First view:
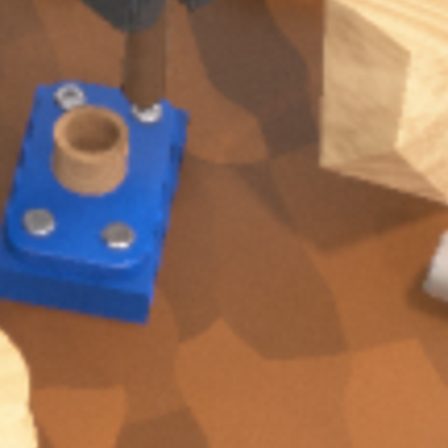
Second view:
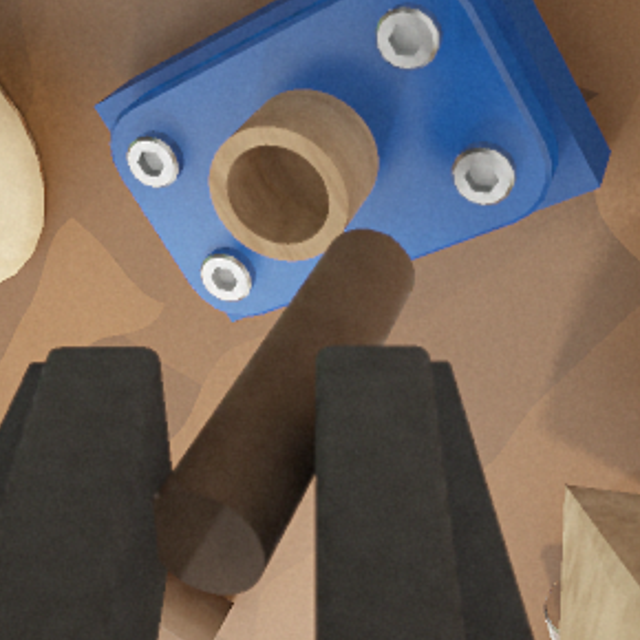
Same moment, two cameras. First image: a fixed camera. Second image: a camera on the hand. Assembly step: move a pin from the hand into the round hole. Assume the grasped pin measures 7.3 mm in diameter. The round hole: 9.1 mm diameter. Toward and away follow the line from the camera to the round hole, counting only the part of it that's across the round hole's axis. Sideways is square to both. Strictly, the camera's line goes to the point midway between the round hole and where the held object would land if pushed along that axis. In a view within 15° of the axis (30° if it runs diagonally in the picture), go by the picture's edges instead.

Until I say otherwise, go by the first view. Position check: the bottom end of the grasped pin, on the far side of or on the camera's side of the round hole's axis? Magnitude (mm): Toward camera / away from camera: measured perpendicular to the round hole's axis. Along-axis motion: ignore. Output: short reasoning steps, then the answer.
The first view: tip at (141, 108), round hole at (91, 133)
The second view: tip at (385, 243), round hole at (277, 195)
Let g be the gap along the axis, d the offset away from the first view's camera, and s the offset to the right in the first view
s ≈ 7.7 mm
In the first view it looks 4.7 mm out along the axis: 0.68 g + 0.73 d - 0.01 s = 4.7
In the second view it looks -2.7 mm out along the axis: 0.57 g - 0.79 d + 0.23 s = -2.7
Solving: g = 0.5 mm, d = 6.0 mm
So: far side, 6.0 mm
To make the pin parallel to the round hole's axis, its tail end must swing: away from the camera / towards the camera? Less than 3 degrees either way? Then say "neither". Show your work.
Tip at (141, 108)
10 mm back along its center line: (145, 66)
If it were straight, that would be at (145, 66)
The difference has a component of 0.0 px away from the camera
At about 4.46 px/mm, that's 0.0 / 4.46 = 0.0 mm
Its tail end leans asin(0.0 / 10) = 0° that way
So: neither
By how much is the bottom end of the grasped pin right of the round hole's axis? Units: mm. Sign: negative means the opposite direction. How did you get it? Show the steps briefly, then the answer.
Tip at (141, 108), round hole at (91, 133)
Gap along the axis ≈ 0.5 mm
Pushed straight in, it lands at (141, 110)
Its miss has a component of 47.2 px right
Scale that way ≈ 6.09 px/mm
Offset = 47.2 / 6.09 = 7.8 mm
So: 7.8
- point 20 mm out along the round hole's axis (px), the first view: (98, 47)
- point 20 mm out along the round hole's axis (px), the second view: (167, 325)
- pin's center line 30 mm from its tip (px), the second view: (236, 488)
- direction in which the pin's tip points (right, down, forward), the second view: [0.35, -0.44, 0.83]
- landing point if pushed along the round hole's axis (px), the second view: (387, 240)
